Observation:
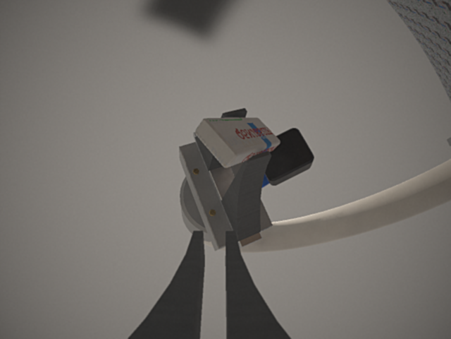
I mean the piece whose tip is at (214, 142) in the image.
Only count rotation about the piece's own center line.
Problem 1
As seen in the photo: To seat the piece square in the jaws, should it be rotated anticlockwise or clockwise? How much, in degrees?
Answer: 10 degrees clockwise

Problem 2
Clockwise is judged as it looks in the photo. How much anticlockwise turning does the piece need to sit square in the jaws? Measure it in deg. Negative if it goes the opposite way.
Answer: -10
